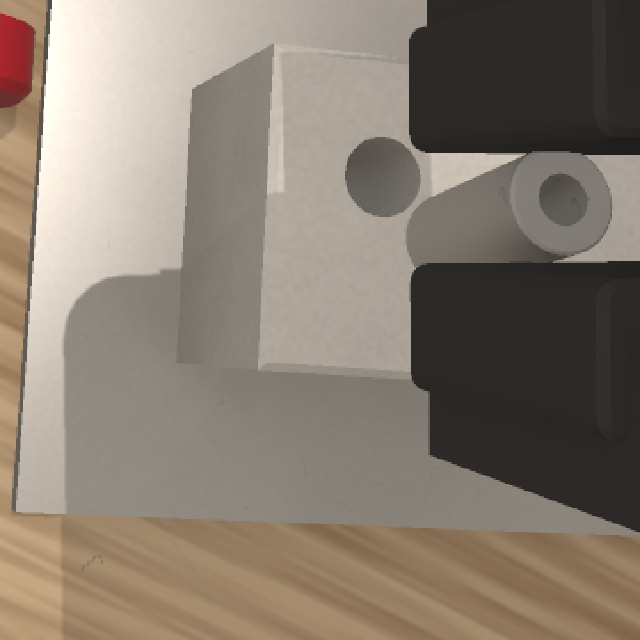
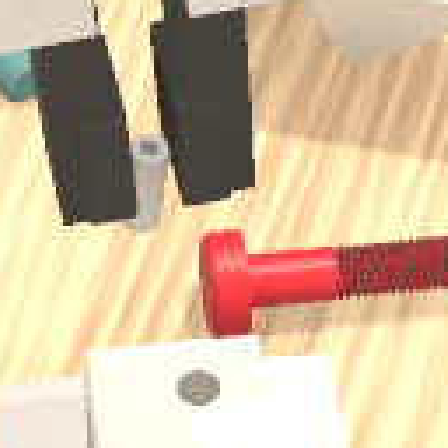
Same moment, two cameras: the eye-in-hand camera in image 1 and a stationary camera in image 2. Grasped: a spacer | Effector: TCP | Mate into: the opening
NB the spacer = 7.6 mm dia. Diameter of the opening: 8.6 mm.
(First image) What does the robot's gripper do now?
Swing the spacer's back end 6° toward the bottom of the picture, pivoting on its tip. Shift the spacer 6.9 mm toward the top of the picture and 12.4 mm to the far side. Then slide it straight in.
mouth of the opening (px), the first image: (382, 176)
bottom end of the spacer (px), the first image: (450, 241)
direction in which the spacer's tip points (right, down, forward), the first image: [-0.22, 0.22, 0.95]
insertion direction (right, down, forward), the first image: [-0.23, 0.11, 0.97]
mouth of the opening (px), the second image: (198, 387)
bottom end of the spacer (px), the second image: (140, 218)
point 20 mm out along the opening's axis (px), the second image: (200, 319)
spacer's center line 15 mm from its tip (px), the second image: (148, 157)
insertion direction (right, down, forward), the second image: [-0.02, 0.62, 0.79]
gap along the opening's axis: 37.2 mm
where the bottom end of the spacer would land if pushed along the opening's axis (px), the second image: (142, 351)
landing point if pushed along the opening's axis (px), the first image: (287, 261)
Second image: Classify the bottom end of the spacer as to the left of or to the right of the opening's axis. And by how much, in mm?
left, 11.0 mm
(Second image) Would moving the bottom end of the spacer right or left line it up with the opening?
right
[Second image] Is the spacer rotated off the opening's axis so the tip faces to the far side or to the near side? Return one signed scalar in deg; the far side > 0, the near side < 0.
-2
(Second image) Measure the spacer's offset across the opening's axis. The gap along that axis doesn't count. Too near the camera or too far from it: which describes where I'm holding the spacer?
Too far from it.
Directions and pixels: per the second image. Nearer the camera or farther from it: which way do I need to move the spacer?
Nearer the camera.
